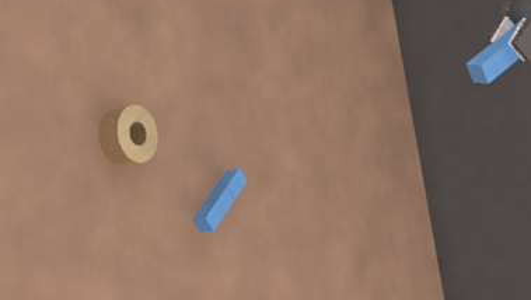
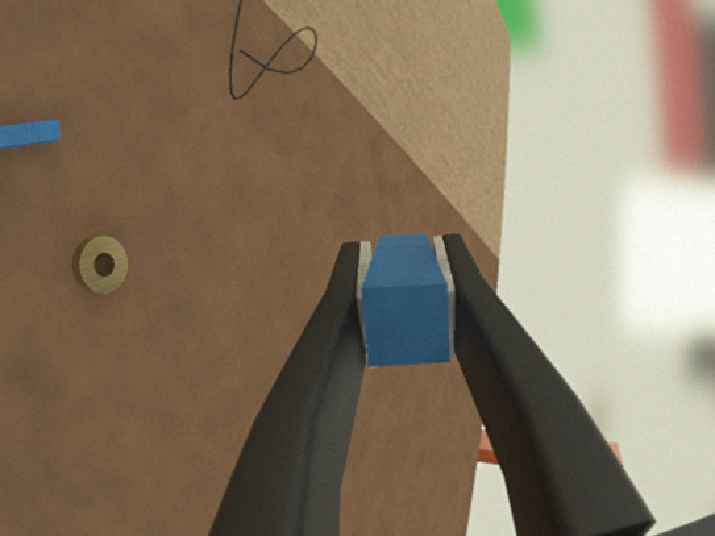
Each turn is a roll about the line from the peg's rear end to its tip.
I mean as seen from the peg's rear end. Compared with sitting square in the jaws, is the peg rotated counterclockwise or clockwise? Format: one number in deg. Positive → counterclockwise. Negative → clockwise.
-1
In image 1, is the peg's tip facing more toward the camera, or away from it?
toward
